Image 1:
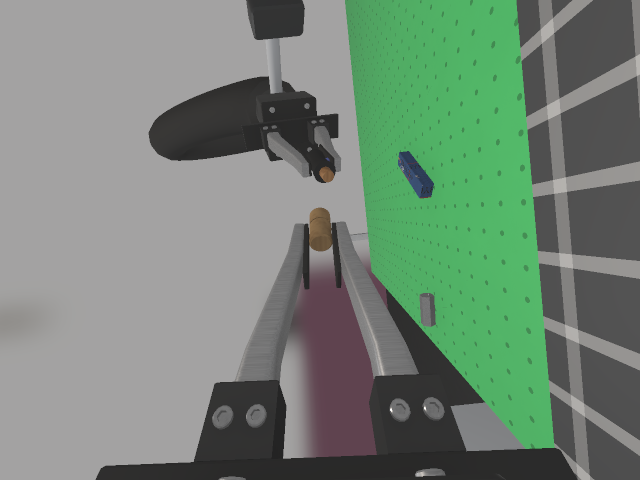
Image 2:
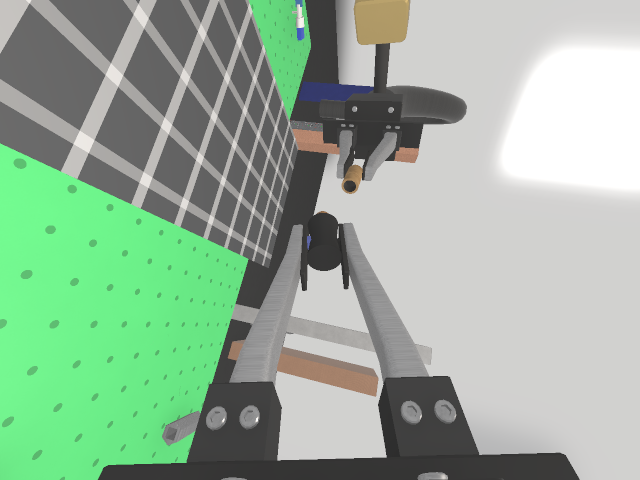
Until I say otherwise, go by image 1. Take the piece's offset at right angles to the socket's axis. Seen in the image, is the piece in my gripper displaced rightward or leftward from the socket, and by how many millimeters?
Rightward, 7 mm
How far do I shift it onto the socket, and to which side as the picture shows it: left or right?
7 mm to the left
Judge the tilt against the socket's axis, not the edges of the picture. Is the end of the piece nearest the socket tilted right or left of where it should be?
right
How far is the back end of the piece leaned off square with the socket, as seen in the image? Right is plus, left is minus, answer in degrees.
-16°
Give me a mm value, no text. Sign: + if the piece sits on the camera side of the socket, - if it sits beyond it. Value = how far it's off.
2
